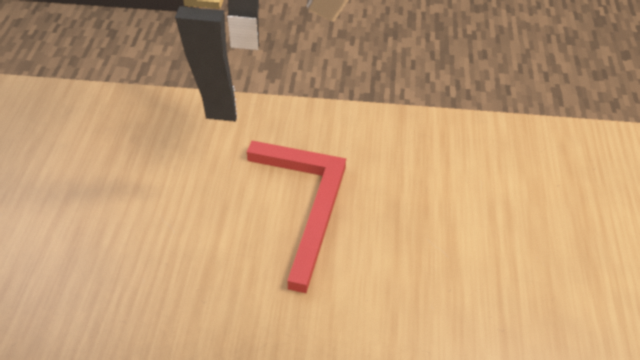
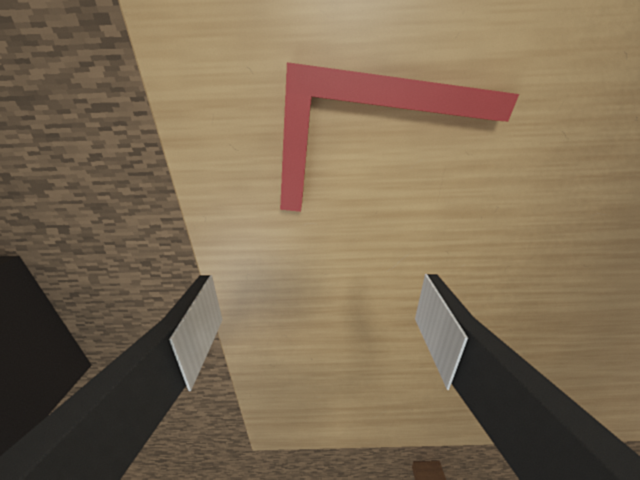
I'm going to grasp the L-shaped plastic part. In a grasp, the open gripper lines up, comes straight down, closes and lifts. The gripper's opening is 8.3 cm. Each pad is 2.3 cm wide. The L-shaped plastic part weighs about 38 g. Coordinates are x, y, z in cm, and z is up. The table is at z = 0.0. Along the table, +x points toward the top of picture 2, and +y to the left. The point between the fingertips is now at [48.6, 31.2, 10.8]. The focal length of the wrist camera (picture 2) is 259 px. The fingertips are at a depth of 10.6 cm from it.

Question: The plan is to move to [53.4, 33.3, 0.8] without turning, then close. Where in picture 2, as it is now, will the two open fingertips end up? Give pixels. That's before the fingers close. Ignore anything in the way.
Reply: [223, 143] and [348, 142]

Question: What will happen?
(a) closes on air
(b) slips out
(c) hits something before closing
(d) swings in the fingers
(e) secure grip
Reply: e

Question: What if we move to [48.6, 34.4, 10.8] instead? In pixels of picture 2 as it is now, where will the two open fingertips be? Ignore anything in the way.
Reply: [137, 298] and [340, 297]

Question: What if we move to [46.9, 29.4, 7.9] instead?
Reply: [275, 286] and [428, 286]
